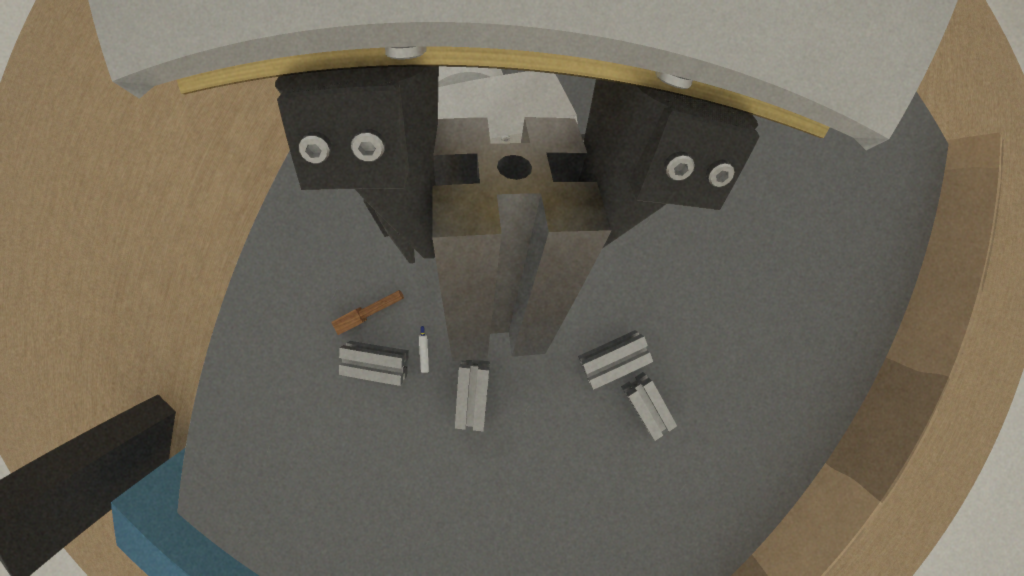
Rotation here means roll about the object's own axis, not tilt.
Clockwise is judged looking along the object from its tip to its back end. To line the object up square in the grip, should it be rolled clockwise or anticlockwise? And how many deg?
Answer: Anticlockwise, 5°
